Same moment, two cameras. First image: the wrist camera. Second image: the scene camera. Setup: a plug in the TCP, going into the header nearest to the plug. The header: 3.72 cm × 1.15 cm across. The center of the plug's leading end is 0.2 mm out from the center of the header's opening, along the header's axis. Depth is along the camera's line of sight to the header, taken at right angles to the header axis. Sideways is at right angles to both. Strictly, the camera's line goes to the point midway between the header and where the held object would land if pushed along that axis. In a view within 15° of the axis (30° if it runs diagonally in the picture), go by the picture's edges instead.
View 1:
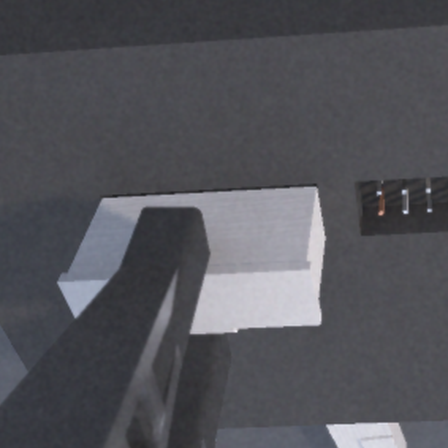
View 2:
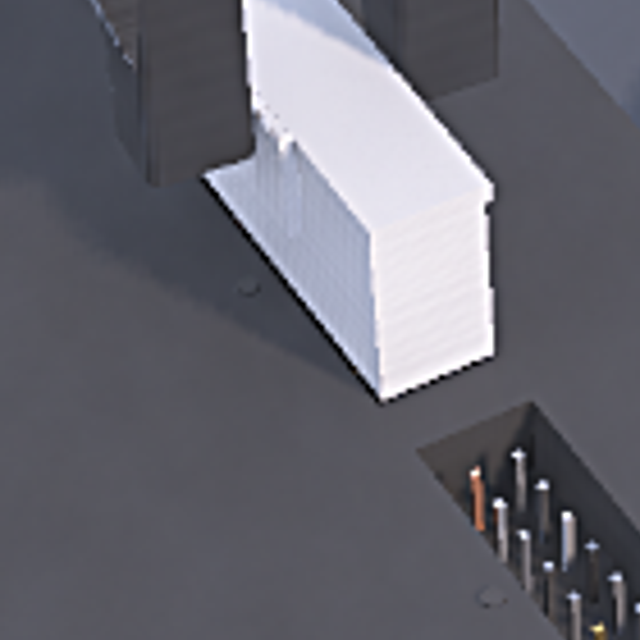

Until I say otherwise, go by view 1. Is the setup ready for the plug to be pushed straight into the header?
Yes. It's lined up and straight, so push it straight in.

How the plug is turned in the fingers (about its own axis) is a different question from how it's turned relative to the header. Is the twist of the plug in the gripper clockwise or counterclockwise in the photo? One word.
counterclockwise

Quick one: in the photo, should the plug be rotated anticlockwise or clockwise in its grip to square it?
It should be rotated clockwise in its grip.
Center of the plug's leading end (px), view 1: (216, 217)
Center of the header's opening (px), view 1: (215, 217)
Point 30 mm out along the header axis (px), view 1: (179, 341)
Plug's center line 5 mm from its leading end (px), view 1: (211, 235)
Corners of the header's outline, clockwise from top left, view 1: (99, 195), (316, 183), (325, 238), (121, 248)
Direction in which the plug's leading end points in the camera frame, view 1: [0.01, -0.70, 0.71]
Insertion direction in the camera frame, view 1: [0.01, -0.70, 0.72]
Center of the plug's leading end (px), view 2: (337, 252)
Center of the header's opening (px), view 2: (335, 253)
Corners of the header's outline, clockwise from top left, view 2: (178, 152), (293, 108), (496, 356), (379, 405)
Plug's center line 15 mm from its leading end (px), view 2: (326, 132)
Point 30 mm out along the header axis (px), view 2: (314, 5)
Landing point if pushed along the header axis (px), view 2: (337, 254)
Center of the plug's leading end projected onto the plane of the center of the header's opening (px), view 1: (216, 216)
